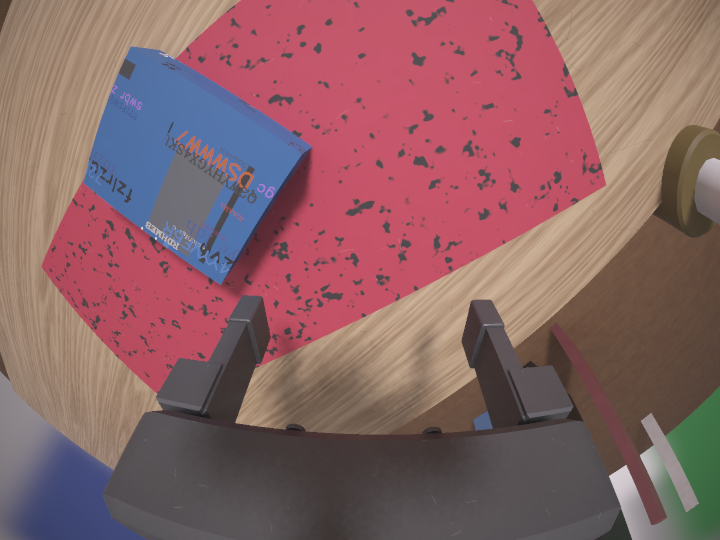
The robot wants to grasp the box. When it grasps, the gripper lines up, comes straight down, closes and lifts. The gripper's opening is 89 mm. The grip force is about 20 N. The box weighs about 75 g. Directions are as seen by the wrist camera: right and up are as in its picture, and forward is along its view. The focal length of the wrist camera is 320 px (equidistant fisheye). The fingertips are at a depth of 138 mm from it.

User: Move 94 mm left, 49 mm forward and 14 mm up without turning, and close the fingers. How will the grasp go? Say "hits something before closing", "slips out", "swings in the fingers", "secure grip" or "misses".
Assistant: slips out

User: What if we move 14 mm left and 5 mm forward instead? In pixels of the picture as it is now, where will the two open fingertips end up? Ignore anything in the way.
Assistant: [242, 315] and [433, 321]

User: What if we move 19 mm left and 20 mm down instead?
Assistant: [231, 358] and [423, 366]

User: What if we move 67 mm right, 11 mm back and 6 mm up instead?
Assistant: [423, 308] and [595, 305]

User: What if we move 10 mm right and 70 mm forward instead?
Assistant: [311, 302] and [445, 304]
